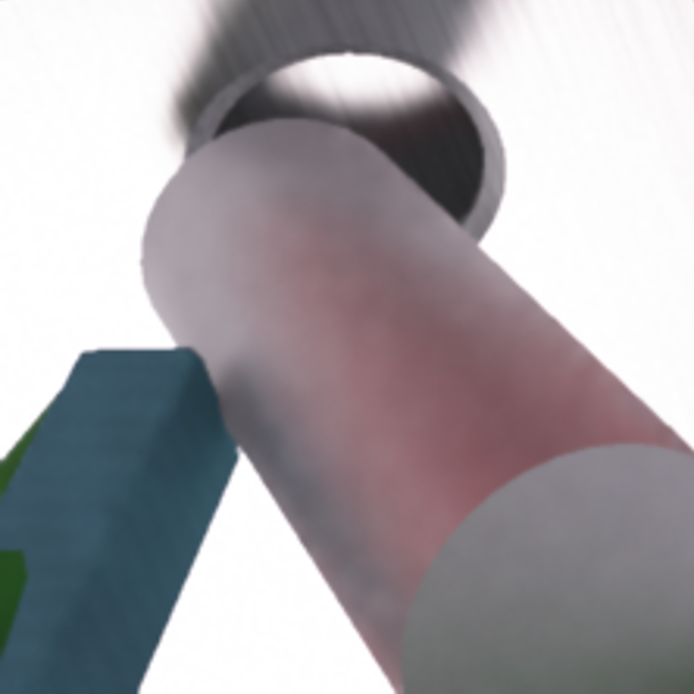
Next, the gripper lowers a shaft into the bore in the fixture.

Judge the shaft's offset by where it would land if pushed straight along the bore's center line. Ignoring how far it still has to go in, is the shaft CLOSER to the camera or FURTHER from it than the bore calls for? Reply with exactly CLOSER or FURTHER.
FURTHER
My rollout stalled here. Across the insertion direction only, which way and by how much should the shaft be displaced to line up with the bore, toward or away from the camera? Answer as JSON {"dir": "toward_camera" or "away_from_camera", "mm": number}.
{"dir": "toward_camera", "mm": 1.9}
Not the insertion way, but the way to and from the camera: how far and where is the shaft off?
1.9 mm too far from the camera
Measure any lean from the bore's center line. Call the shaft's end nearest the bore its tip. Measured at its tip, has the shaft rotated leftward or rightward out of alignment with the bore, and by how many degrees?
Leftward, 14°
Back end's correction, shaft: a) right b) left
b
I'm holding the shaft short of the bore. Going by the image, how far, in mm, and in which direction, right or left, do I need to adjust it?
3.5 mm, right
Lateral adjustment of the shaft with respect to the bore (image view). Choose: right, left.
Right
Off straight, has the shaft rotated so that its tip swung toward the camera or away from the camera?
Away from the camera
